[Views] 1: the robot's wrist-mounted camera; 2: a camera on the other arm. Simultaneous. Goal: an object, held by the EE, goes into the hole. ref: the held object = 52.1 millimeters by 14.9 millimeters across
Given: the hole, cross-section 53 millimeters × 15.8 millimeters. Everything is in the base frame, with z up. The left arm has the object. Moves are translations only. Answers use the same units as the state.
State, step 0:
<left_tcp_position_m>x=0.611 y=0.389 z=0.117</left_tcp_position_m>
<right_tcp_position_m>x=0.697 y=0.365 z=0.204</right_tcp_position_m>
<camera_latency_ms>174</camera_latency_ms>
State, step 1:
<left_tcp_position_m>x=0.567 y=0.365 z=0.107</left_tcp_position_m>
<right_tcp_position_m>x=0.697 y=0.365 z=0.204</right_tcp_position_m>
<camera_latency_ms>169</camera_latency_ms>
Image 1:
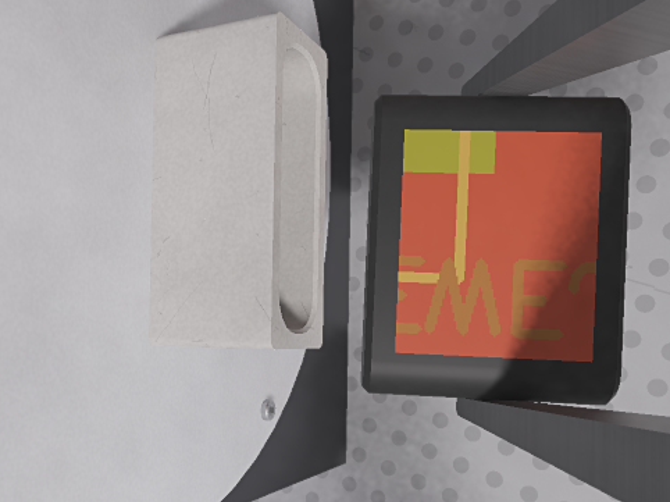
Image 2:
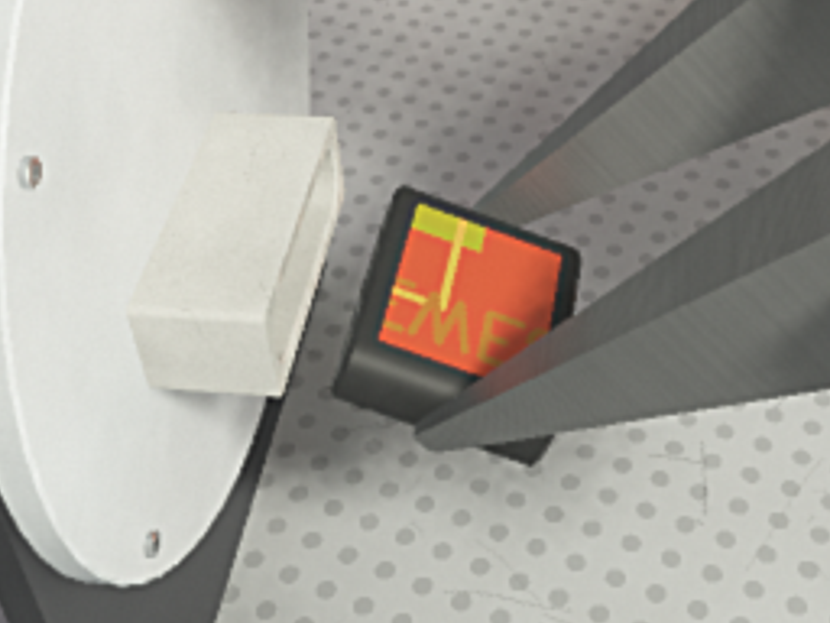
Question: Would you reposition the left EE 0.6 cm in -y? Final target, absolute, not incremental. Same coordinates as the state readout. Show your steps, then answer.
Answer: Now at x=0.567 y=0.365 z=0.107
Move by x=0.000 y=-0.006 z=0.000
x: 0.567 + 0.000 = 0.567
y: 0.365 - 0.006 = 0.359
z: 0.107 + 0.000 = 0.107
Final answer: x=0.567 y=0.359 z=0.107
